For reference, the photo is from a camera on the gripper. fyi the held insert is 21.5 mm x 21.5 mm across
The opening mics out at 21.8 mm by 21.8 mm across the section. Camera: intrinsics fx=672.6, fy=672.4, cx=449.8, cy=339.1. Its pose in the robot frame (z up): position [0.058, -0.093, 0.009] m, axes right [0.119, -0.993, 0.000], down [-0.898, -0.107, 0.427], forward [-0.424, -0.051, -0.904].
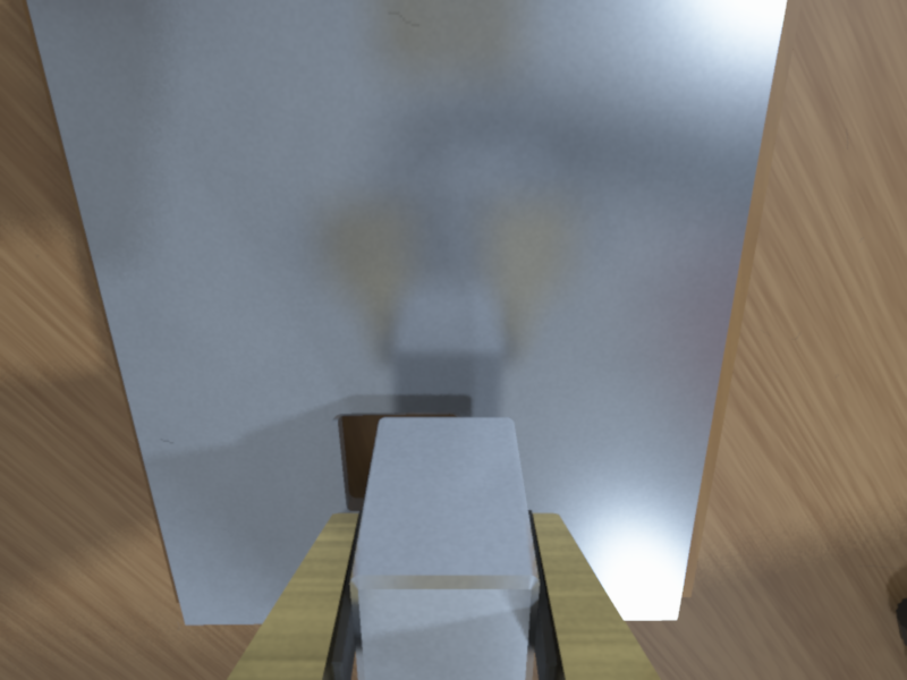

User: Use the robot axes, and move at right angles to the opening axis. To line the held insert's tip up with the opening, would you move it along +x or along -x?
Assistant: -x
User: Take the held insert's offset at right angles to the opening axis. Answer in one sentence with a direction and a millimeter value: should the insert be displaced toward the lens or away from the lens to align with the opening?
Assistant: It should be displaced 8.1 mm away from the lens.
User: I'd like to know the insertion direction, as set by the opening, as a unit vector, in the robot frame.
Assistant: [0.00, 0.00, -1.00]
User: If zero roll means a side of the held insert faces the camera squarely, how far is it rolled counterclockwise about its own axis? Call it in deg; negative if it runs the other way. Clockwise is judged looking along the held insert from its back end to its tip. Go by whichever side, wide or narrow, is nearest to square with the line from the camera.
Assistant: 1
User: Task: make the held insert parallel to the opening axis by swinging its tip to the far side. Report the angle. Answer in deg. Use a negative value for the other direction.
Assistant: 0
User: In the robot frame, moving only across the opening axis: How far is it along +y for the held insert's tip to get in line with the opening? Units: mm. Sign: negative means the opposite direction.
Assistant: 7.7
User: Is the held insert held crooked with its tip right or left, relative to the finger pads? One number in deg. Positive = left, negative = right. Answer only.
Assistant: 0
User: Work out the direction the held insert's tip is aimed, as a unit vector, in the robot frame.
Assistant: [0.00, 0.00, -1.00]
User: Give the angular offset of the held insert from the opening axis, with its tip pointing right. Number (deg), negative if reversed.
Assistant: 0
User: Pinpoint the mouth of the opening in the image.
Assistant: (400, 467)
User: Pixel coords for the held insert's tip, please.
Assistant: (446, 469)
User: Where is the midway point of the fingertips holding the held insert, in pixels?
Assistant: (445, 529)
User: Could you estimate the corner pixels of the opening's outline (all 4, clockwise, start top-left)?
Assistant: (336, 418), (458, 416), (459, 513), (346, 515)
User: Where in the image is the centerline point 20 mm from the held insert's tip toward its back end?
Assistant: (445, 556)
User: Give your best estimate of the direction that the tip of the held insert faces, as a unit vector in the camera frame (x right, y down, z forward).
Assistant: [0.00, -0.43, 0.90]
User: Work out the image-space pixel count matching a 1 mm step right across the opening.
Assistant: 5.4
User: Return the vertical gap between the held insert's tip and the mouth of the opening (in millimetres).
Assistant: 10.8
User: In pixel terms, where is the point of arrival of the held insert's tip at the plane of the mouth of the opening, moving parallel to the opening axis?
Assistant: (446, 433)
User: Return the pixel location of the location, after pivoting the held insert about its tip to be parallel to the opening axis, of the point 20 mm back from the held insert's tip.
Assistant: (445, 556)
